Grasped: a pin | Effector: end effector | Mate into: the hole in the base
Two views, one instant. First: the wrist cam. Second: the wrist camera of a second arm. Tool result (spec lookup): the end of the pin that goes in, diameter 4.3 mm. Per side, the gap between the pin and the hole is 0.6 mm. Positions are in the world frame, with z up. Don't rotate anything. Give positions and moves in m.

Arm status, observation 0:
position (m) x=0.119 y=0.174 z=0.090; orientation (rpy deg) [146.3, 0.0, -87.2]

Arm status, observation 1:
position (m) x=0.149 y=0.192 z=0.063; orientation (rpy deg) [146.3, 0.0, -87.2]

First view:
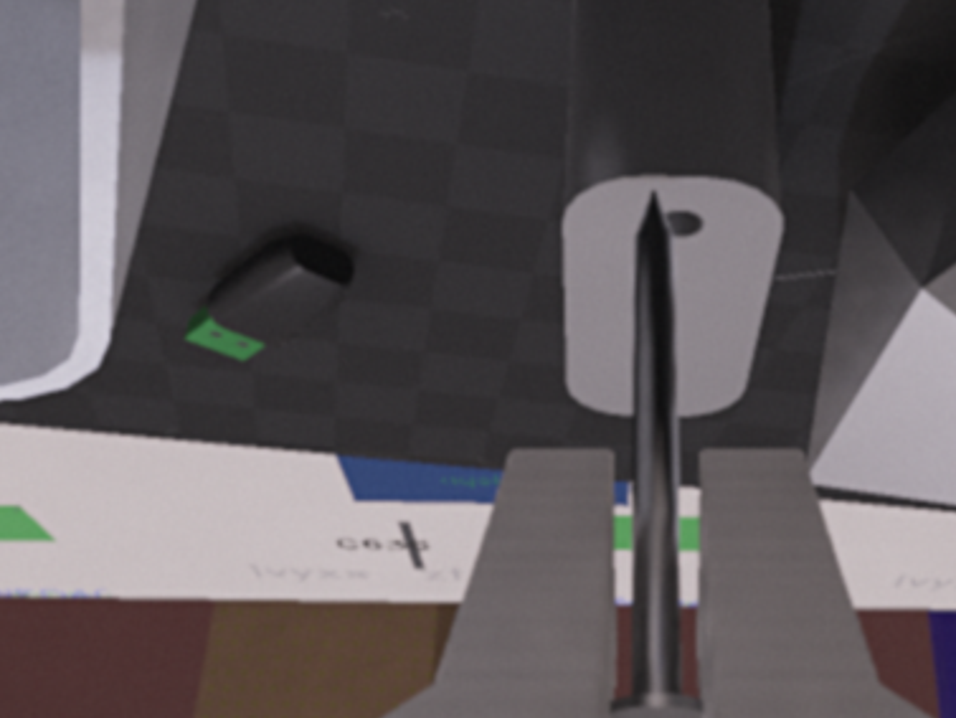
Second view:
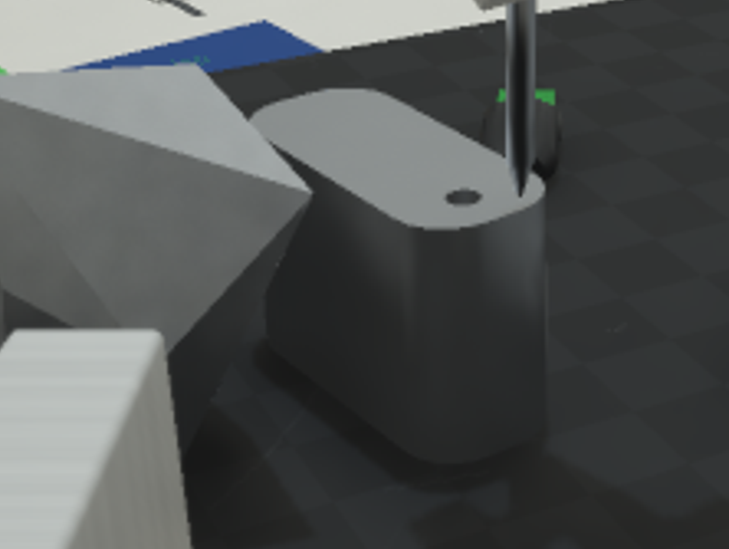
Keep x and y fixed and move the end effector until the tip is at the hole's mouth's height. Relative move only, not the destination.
x=0.000 y=0.000 z=-0.003
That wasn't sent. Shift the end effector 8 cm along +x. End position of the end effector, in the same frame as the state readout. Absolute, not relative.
x=0.229 y=0.192 z=0.063
